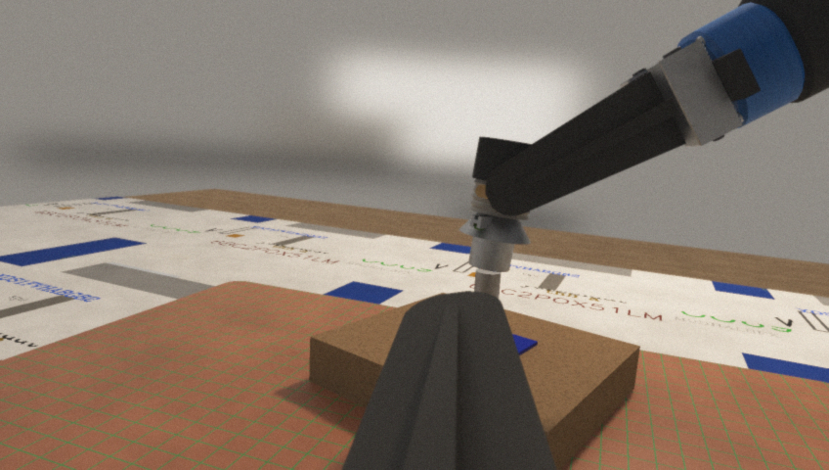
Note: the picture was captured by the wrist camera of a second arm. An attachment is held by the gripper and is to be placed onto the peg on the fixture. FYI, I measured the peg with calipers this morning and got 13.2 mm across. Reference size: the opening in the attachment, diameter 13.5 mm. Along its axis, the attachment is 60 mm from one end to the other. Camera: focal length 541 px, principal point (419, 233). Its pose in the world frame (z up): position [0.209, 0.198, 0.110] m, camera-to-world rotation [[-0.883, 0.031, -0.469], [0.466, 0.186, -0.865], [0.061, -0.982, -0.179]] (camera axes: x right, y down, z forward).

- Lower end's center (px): (488, 266)
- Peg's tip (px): (488, 271)
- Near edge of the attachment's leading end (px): (488, 270)
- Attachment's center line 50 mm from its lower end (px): (508, 162)
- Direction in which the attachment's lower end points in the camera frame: [-0.16, 0.97, 0.16]
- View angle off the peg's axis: 76 deg
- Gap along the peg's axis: 7.4 mm
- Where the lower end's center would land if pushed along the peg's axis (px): (487, 281)
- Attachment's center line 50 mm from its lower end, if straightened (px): (497, 161)

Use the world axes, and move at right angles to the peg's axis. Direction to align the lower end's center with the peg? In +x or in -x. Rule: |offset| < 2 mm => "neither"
-x

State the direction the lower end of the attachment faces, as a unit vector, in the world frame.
[0.10, -0.03, -0.99]

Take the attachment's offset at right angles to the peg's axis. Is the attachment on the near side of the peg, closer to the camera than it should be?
Yes

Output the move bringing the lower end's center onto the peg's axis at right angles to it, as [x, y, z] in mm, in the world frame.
[-12.7, -17.3, 0.0]

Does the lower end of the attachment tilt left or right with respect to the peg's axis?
Left

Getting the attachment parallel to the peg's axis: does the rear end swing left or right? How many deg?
Left, 6 deg

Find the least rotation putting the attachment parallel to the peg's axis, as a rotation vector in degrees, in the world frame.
[2, 6, 0]

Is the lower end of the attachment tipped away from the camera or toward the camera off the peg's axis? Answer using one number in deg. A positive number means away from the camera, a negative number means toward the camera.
-2

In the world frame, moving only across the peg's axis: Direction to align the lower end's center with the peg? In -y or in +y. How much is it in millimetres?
-y, 17.3 mm
